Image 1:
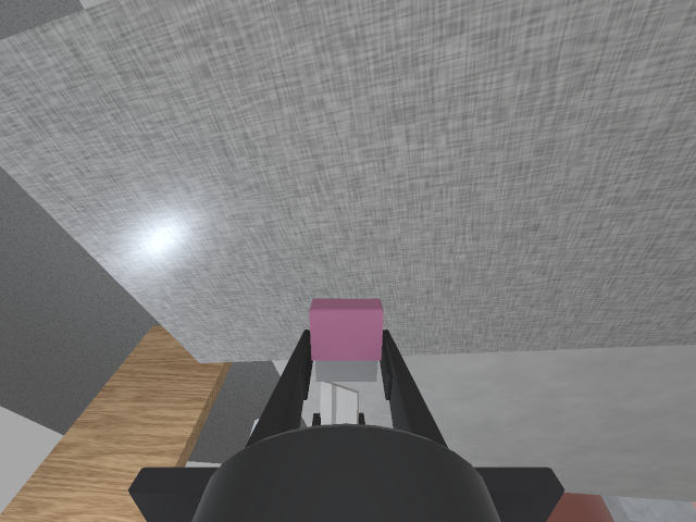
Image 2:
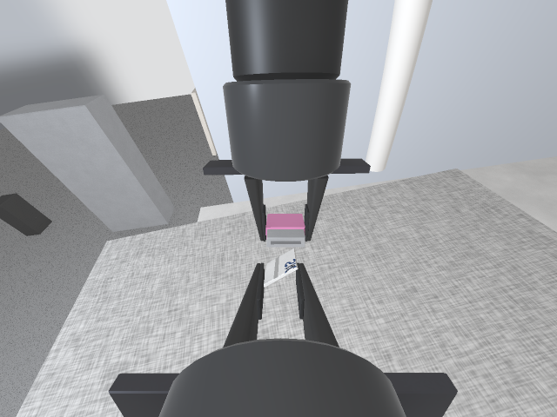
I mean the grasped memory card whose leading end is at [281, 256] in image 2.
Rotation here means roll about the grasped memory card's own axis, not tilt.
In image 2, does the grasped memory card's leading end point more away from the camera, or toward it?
Away
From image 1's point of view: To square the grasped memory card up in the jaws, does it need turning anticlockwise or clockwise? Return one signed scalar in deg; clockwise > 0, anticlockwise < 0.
-30
